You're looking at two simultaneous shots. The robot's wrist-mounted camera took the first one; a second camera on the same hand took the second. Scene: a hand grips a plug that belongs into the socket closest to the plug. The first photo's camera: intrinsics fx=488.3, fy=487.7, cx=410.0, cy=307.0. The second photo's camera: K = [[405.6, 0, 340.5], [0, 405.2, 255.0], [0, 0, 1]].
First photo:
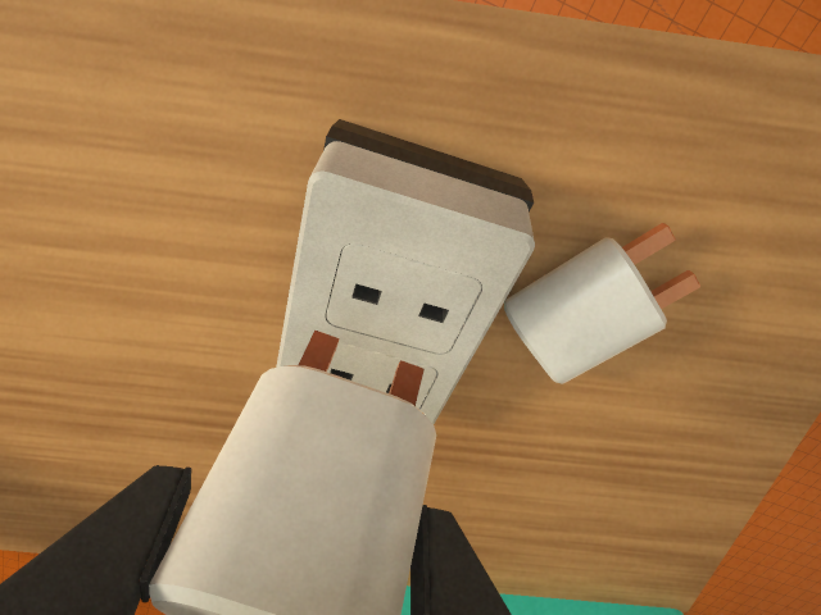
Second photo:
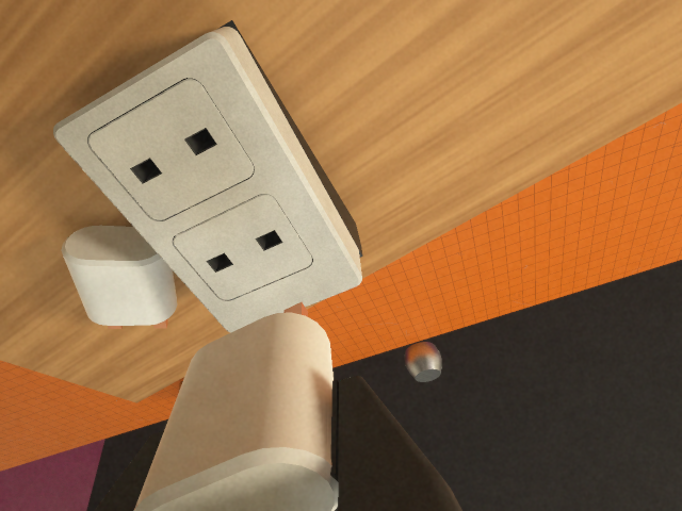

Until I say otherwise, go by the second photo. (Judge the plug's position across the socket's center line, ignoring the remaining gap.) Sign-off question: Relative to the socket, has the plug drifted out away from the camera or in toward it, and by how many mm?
Out away from the camera, 2 mm

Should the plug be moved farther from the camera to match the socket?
No

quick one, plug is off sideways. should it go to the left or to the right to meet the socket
to the left

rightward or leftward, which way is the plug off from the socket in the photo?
rightward

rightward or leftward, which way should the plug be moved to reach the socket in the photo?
leftward

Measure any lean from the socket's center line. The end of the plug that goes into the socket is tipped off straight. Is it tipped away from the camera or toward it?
away
